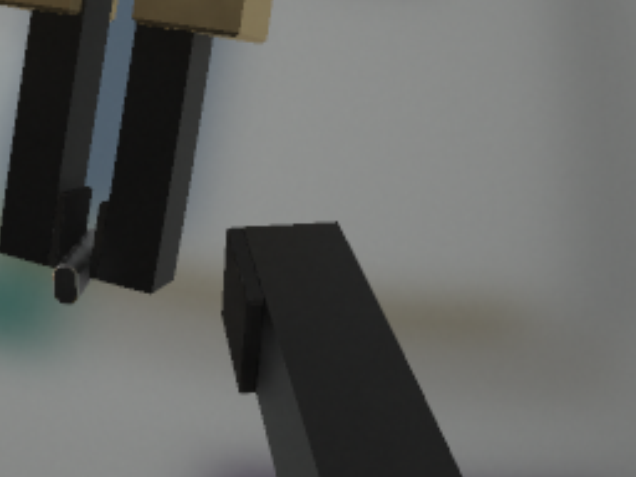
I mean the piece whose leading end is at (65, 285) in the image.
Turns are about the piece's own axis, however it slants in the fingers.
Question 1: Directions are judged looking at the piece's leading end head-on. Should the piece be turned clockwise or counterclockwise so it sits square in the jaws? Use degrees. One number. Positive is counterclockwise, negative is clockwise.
-7

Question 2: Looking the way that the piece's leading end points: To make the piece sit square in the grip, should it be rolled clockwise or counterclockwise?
Counterclockwise

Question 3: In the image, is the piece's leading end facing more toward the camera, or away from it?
Toward

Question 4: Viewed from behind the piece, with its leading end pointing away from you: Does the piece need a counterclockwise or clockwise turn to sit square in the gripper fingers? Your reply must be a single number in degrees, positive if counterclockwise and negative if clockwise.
7

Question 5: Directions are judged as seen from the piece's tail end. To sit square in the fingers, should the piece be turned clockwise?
No
